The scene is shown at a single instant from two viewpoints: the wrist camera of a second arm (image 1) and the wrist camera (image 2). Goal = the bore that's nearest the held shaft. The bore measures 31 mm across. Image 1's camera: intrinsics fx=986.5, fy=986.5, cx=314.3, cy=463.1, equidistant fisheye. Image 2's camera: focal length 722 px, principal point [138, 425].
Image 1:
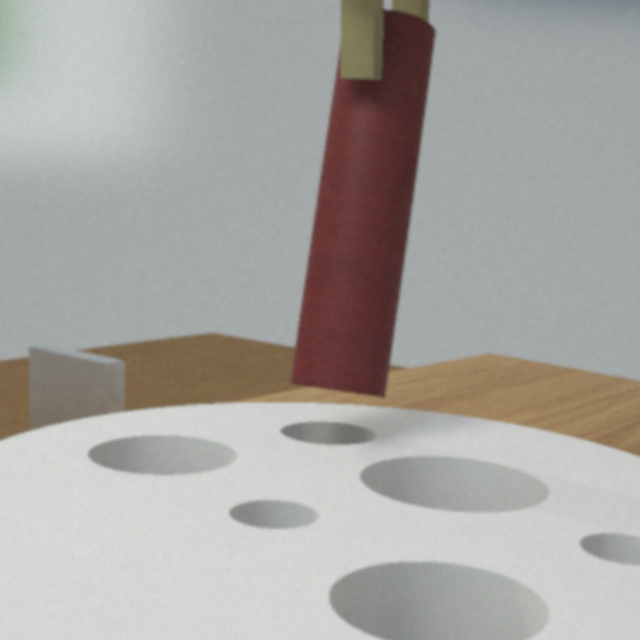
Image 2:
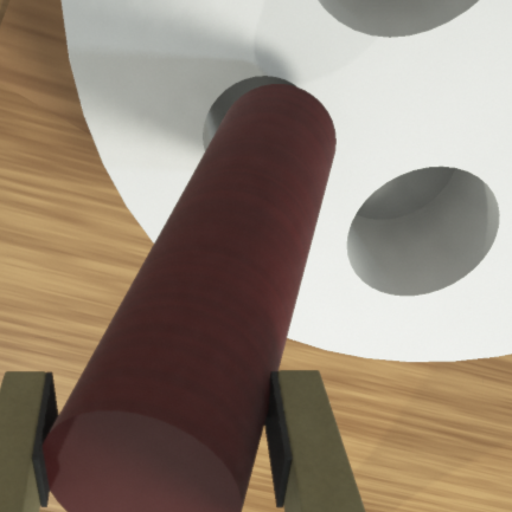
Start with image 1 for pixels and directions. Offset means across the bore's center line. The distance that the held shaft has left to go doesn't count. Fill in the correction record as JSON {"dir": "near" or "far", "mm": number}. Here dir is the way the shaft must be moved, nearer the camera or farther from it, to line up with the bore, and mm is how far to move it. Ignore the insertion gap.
{"dir": "far", "mm": 4}
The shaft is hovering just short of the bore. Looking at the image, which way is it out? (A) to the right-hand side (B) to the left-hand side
A
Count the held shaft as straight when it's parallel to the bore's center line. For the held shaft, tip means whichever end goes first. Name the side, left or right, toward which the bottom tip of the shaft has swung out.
left
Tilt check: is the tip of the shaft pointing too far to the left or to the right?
left
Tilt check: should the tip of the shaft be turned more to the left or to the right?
right
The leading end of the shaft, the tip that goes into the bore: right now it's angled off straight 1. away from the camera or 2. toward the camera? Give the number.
2
